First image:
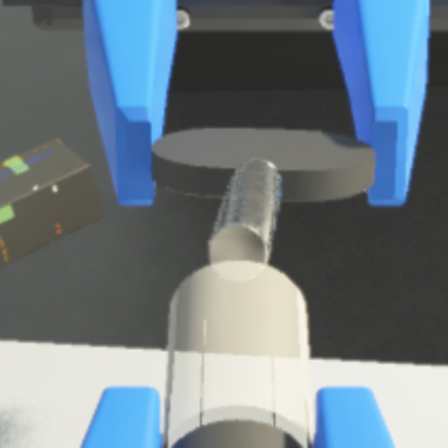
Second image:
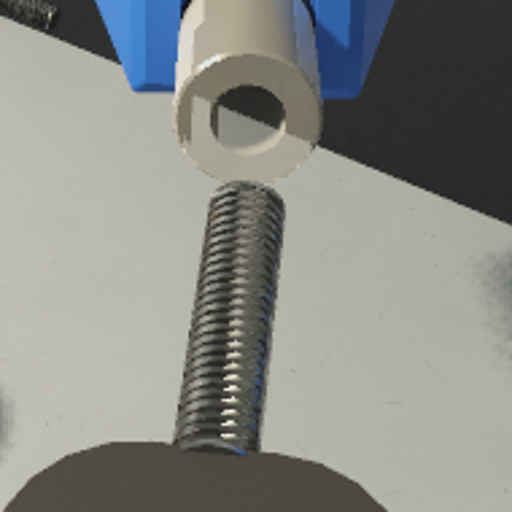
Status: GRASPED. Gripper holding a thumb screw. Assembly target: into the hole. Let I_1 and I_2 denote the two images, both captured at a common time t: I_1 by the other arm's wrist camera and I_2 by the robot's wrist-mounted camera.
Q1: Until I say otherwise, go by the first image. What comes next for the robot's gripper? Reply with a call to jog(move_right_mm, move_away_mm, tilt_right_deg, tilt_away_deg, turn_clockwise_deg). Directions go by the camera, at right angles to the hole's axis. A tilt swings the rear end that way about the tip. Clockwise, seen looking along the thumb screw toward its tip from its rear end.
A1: jog(0.0, -2.8, -5, -20, 0)
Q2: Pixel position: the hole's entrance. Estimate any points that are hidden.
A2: (237, 312)
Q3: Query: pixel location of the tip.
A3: (237, 252)
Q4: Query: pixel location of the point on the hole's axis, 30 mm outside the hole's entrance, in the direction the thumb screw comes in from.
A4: (237, 167)
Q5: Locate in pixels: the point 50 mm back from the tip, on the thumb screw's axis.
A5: (264, 153)
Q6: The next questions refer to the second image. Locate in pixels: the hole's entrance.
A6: (247, 120)
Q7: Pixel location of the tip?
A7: (247, 206)
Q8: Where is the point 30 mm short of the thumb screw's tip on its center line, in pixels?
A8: (216, 448)
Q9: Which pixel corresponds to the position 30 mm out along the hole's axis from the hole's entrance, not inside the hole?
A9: (249, 251)
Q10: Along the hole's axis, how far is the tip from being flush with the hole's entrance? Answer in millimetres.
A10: 15 mm
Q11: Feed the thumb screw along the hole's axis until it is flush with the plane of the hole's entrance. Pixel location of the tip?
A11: (246, 144)
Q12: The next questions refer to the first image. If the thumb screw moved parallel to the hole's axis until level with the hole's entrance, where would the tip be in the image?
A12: (237, 331)
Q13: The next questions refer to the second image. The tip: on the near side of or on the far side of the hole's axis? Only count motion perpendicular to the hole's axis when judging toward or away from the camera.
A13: Far side
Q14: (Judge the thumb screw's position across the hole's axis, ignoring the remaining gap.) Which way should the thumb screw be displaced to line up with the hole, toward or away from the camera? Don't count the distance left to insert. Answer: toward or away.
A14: toward
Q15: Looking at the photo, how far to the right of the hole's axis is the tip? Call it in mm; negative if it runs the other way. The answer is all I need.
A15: 0
